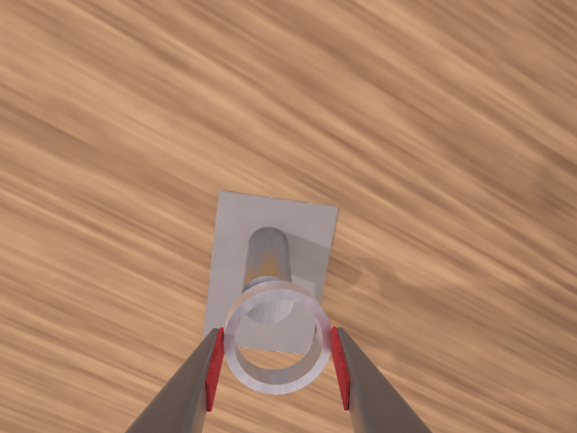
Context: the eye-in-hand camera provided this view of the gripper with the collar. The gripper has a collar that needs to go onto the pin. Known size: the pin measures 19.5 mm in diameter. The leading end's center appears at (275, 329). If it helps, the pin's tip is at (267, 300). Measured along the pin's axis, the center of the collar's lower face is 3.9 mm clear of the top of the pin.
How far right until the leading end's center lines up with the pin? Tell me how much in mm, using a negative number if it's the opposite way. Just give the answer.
-3
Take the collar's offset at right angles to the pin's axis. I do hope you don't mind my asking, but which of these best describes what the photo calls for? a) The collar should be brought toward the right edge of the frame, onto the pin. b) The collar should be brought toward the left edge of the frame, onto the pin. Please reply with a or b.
b
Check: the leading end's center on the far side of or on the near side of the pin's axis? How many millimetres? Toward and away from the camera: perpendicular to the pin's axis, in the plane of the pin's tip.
10 mm to the far side
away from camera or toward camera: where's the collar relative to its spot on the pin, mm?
away from camera, 10 mm
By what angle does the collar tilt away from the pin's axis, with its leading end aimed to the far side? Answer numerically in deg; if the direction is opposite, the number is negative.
11
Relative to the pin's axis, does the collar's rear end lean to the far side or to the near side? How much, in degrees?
11° to the near side
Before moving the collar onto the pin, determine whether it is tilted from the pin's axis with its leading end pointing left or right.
left
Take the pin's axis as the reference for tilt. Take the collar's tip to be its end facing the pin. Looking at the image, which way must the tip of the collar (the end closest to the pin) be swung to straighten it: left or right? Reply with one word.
right
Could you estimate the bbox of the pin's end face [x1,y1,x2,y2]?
[240, 276, 293, 323]
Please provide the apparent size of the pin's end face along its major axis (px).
53
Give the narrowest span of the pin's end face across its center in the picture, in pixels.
48
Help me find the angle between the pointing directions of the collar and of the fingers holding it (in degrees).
9
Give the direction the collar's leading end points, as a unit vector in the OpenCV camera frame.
[-0.12, -0.11, 0.99]
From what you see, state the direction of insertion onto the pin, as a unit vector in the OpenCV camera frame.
[-0.04, -0.29, 0.96]
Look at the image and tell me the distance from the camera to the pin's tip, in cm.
16.5 cm
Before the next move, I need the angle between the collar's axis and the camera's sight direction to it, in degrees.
21
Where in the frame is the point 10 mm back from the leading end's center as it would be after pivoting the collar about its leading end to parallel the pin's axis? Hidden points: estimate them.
(275, 345)
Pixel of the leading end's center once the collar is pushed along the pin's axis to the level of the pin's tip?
(275, 324)
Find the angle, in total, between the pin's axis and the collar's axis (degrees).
12
